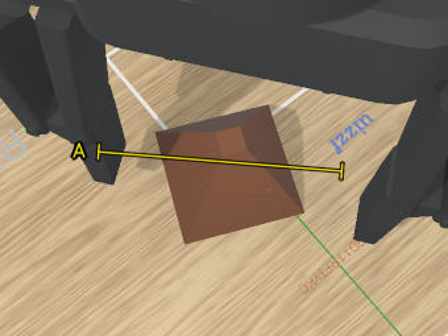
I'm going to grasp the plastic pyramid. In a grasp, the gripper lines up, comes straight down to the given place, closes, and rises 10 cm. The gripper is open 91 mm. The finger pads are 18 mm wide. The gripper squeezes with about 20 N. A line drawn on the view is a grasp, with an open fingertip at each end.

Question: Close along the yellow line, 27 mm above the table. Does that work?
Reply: No.
